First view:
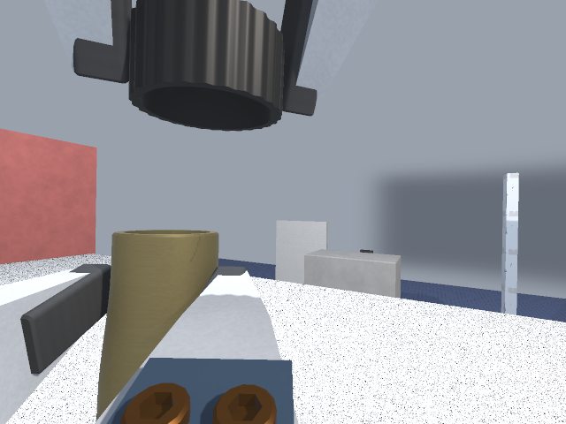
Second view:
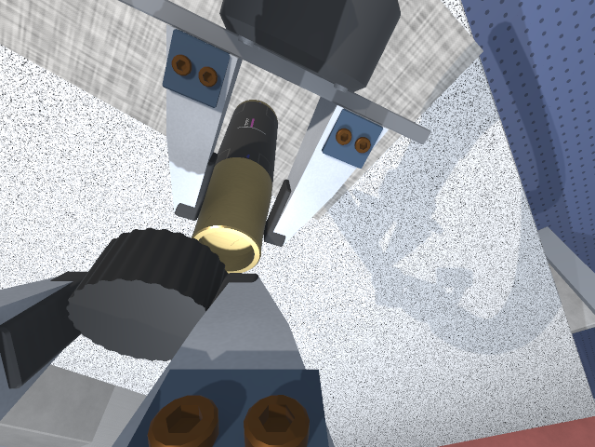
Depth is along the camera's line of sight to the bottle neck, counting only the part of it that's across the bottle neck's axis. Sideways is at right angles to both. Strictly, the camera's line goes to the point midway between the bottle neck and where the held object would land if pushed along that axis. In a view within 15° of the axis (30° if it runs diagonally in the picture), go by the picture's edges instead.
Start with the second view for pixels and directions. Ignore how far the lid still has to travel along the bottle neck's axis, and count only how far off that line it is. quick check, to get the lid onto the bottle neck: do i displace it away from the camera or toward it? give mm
away from the camera, 19.4 mm
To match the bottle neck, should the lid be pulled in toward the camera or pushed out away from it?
Pushed out
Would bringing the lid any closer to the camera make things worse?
Yes
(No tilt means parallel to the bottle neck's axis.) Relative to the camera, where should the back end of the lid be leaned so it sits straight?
Away from the camera
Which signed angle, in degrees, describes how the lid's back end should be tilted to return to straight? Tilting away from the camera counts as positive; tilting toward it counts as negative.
+3°
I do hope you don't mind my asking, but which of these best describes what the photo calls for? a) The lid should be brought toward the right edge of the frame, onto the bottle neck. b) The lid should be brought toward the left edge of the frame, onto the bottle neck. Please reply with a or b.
a
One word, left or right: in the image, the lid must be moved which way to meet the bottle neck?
right
